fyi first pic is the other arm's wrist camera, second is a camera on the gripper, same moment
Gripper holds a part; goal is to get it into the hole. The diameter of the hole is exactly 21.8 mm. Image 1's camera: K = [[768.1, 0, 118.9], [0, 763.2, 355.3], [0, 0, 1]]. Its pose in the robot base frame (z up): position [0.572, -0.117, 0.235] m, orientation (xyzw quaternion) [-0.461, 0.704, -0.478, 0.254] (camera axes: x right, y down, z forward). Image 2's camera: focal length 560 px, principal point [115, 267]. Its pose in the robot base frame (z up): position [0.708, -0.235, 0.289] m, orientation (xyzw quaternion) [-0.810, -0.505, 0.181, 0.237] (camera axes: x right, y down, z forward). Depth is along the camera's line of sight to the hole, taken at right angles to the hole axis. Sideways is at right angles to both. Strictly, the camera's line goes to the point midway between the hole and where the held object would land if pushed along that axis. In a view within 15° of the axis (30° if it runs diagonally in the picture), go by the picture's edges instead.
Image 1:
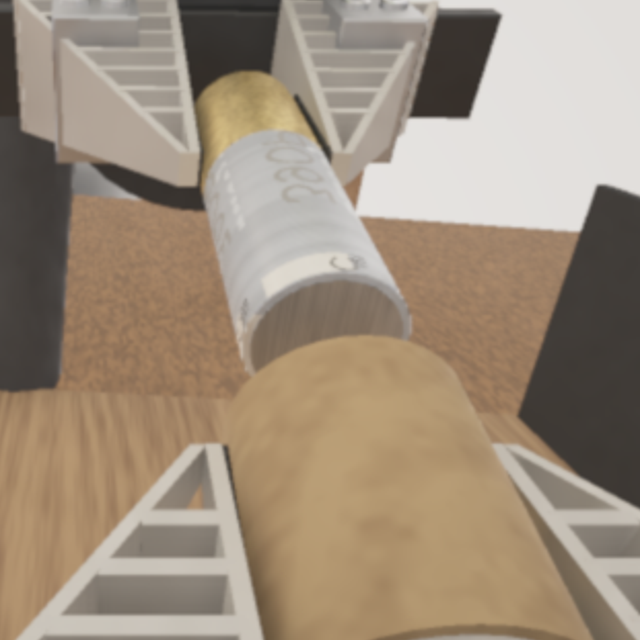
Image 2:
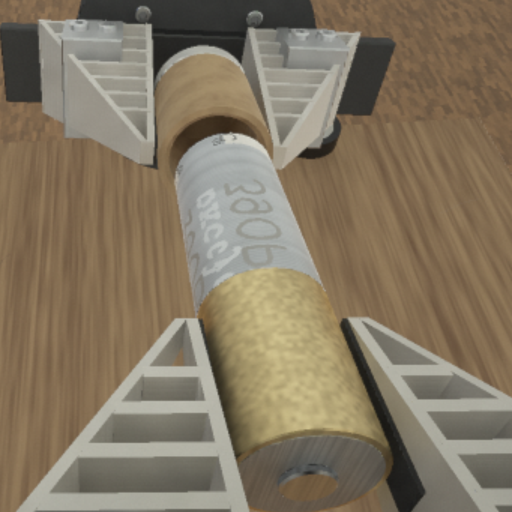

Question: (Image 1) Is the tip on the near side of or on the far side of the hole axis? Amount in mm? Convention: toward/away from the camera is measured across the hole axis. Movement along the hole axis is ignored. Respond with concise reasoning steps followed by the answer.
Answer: Image 1: tip at [325, 343], hole at [341, 428]
Image 2: tip at [222, 175], hole at [215, 160]
Let g be the gap along the axis, d the offset away from image 1's camera, and s the offset to the right in image 1
s ≈ 1.3 mm
In image 1 it looks 10.6 mm out along the axis: 0.74 g - 0.68 d + 0.01 s = 10.6
In image 2 it looks 3.6 mm out along the axis: 0.51 g + 0.63 d - 0.58 s = 3.6
Solving: g = 11.8 mm, d = -2.7 mm
Final answer: Near side, 2.7 mm
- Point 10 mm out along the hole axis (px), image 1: [323, 371]
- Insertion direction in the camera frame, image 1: [0.00, 0.64, -0.77]
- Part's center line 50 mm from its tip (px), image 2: [272, 353]
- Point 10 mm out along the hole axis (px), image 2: [220, 183]
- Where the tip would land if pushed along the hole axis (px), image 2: [216, 149]
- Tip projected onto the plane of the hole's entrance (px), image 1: [347, 409]

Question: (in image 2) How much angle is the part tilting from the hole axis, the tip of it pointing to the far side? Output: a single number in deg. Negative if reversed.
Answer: -1

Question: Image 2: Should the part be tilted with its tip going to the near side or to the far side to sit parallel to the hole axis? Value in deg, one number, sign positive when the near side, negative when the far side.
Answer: -1

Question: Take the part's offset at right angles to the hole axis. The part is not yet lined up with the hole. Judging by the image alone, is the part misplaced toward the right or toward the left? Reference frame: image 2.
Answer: Toward the right

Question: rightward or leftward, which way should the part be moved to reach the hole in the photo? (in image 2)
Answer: leftward
